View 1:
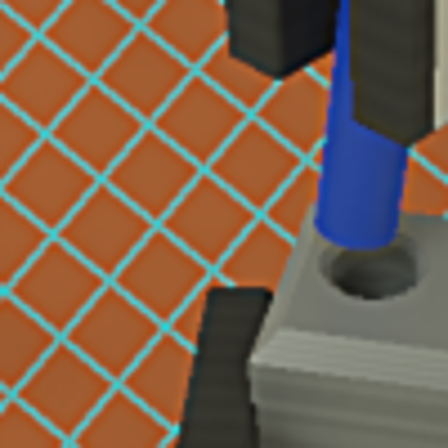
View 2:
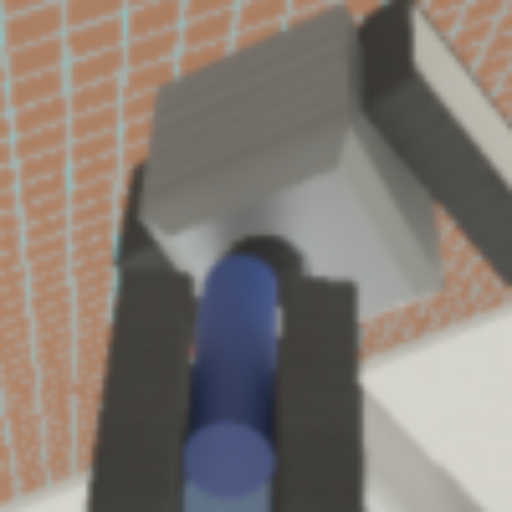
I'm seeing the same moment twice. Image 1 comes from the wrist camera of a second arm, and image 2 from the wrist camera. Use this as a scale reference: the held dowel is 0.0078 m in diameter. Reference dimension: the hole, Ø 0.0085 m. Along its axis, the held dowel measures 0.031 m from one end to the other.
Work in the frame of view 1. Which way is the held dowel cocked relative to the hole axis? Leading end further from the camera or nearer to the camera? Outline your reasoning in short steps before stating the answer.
Leading end at (355, 227)
10 mm back along its center line: (368, 131)
If it were straight, that would be at (353, 139)
The difference has a component of 10.1 px further from the camera
At about 6.52 px/mm, that's 10.1 / 6.52 = 1.5 mm
Its tail end leans asin(1.5 / 10) = 9° that way, so its leading end points nearer to the camera
So: Nearer
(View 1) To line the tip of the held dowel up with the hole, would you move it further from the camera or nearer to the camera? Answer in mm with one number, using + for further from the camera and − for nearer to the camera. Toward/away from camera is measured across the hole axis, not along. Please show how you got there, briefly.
View 1: leading end at (355, 227), hole at (374, 263)
View 2: leading end at (239, 289), hole at (262, 271)
Let g be the gap along the axis, d the offset away from view 1's camera, and s the offset to the right in view 1
s ≈ -1.7 mm
In view 1 it looks 3.4 mm out along the axis: 0.76 g + 0.65 d + 0.01 s = 3.4
In view 2 it looks 1.9 mm out along the axis: 0.63 g - 0.58 d - 0.52 s = 1.9
Solving: g = 3.1 mm, d = 1.6 mm
So: -1.6
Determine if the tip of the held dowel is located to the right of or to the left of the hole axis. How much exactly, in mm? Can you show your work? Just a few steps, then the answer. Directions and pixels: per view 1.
Leading end at (355, 227), hole at (374, 263)
Gap along the axis ≈ 3.1 mm
Pushed straight in, it lands at (356, 252)
Its miss has a component of 17.8 px to the left
Scale that way ≈ 10.57 px/mm
Offset = 17.8 / 10.57 = 1.7 mm
So: 1.7 mm left
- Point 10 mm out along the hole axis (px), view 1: (373, 178)
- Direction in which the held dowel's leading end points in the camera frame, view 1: [-0.14, 0.83, 0.54]
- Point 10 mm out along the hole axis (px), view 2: (260, 334)
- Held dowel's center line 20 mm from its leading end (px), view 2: (232, 390)
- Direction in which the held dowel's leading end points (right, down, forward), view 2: [0.05, -0.48, 0.88]
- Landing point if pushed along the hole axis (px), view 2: (240, 270)
